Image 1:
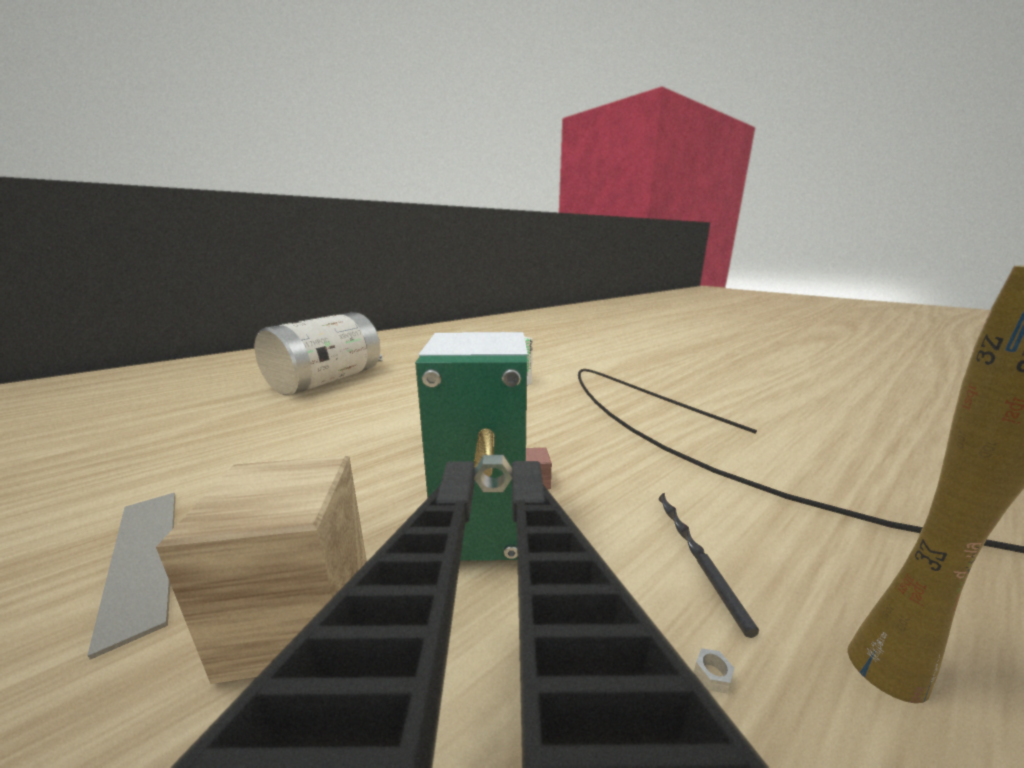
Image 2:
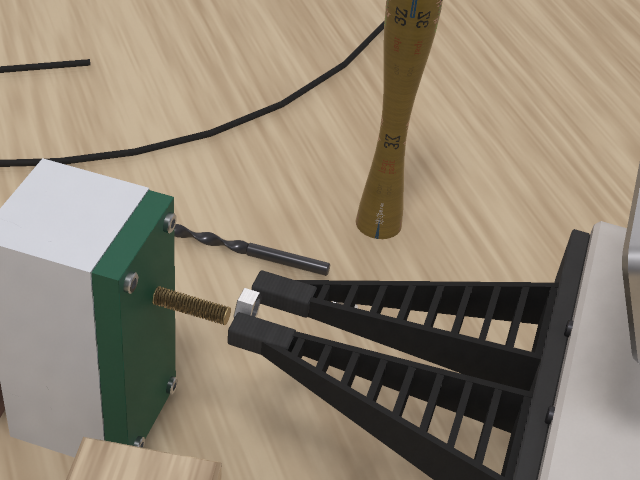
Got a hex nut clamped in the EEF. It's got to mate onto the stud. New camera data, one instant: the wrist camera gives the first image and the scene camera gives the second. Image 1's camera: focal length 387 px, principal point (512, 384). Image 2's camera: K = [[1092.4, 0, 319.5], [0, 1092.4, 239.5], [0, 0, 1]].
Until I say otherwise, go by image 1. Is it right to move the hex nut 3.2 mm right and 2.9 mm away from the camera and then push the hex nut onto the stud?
No. That move goes the wrong way. Move the hex nut 3.2 mm left and 2.9 mm away from the camera. Then guide it straight on.
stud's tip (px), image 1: (482, 471)
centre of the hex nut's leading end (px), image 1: (493, 468)
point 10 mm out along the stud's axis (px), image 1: (480, 491)
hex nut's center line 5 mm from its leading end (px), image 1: (493, 477)
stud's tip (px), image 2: (227, 316)
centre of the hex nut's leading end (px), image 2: (239, 304)
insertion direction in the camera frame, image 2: [-0.95, -0.26, 0.17]
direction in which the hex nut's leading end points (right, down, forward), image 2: [-0.95, -0.28, 0.17]
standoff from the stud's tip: 2.4 mm
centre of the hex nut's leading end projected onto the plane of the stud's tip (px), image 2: (232, 302)
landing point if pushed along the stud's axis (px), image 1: (493, 463)
